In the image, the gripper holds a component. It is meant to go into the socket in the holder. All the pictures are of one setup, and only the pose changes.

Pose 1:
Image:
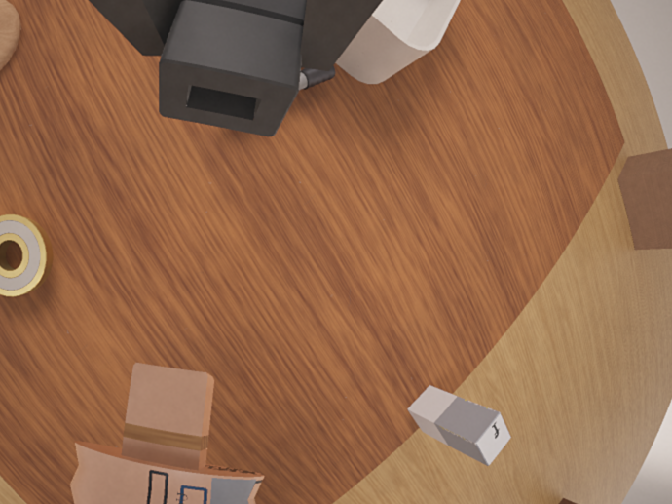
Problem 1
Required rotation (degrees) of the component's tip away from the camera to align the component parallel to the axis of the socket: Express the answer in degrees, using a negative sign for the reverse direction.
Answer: -11
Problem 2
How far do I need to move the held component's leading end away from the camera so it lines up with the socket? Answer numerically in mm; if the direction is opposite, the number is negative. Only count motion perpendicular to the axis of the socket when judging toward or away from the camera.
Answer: -1.3
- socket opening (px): (222, 103)
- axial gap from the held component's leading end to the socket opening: 44.7 mm

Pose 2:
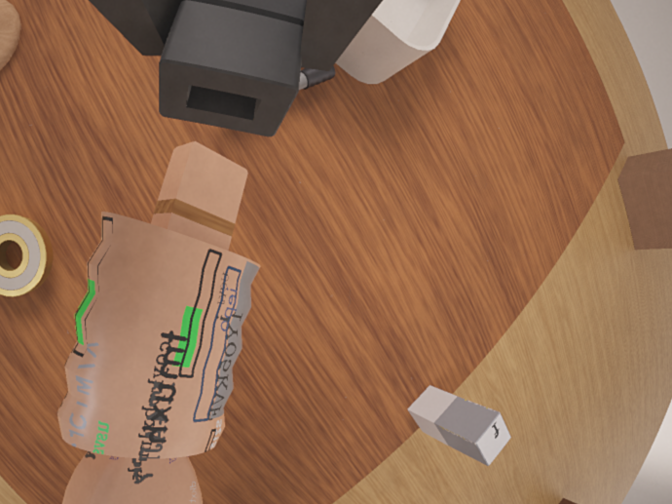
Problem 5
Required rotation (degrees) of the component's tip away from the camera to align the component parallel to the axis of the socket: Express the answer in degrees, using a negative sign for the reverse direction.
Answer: 6
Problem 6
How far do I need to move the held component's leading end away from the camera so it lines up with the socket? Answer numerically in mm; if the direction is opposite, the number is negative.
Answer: 1.9
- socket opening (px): (222, 103)
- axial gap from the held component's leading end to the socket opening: 11.9 mm

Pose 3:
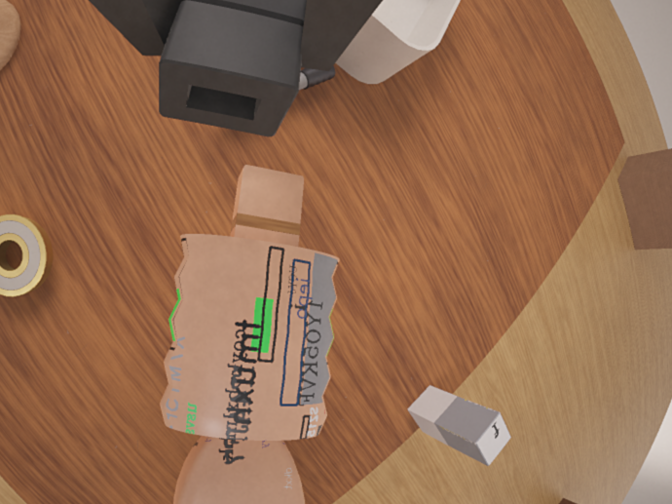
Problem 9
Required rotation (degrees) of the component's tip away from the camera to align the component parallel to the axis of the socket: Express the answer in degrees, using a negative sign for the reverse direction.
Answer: 1
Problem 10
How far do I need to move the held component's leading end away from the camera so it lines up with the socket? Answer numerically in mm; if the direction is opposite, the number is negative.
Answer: -7.6
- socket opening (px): (222, 103)
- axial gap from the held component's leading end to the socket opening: 9.2 mm

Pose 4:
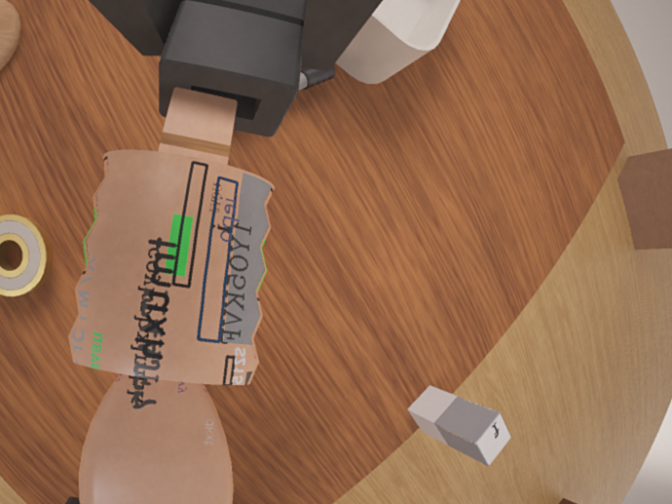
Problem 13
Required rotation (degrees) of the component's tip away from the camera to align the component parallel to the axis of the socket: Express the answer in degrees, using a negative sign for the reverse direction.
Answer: 0
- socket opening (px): (222, 103)
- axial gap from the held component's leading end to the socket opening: 0.2 mm

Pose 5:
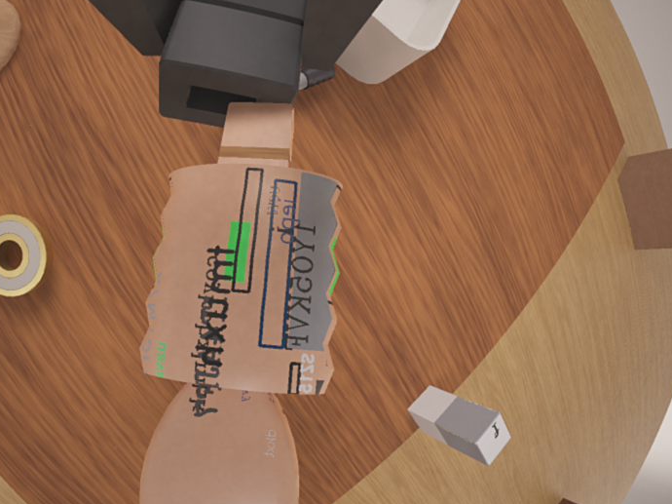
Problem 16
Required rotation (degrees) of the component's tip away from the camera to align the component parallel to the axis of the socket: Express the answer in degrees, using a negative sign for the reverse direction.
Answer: -2
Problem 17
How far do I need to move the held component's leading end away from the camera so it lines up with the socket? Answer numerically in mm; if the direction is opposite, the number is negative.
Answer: -0.3
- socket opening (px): (222, 103)
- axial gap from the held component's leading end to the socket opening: 0.3 mm

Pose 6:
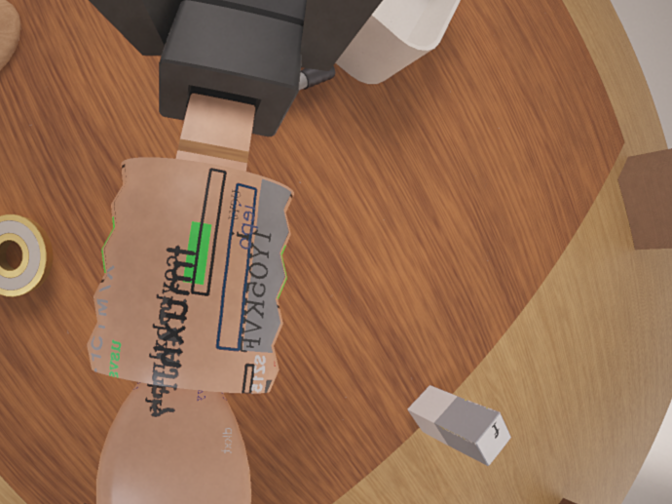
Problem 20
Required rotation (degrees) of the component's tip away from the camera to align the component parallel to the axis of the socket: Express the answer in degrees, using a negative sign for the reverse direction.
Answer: 0
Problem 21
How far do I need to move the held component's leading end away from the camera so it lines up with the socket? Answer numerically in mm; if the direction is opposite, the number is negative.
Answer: 0.0
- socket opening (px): (222, 103)
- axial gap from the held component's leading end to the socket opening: 0.9 mm

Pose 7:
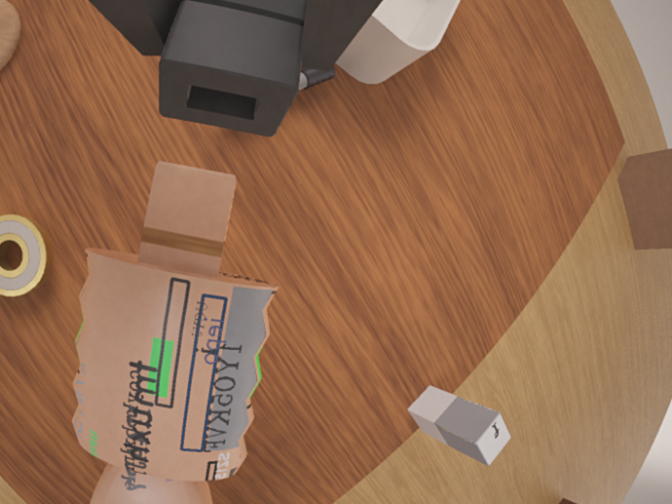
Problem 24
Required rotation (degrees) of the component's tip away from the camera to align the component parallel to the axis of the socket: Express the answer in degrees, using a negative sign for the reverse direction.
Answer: 17
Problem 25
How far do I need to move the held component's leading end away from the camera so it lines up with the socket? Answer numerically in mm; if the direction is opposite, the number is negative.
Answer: 7.0
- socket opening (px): (222, 103)
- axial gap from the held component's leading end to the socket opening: 16.7 mm

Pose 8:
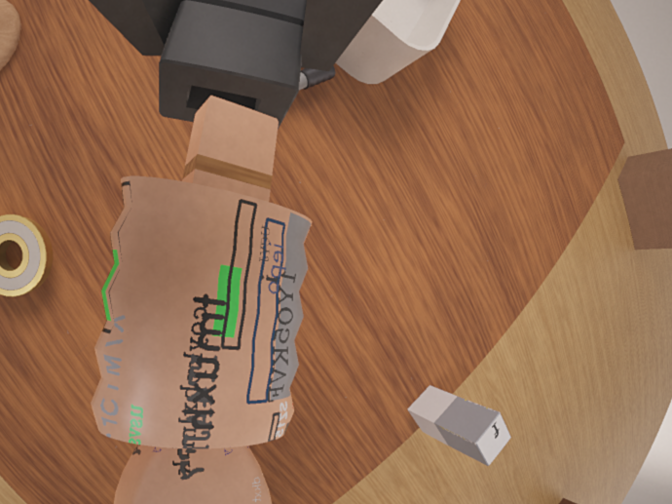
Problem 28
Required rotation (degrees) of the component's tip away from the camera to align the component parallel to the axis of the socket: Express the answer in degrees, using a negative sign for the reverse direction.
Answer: 5
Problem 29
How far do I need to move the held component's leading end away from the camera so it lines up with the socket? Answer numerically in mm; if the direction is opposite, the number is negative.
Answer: 8.5
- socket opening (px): (222, 103)
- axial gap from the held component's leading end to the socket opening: 7.2 mm
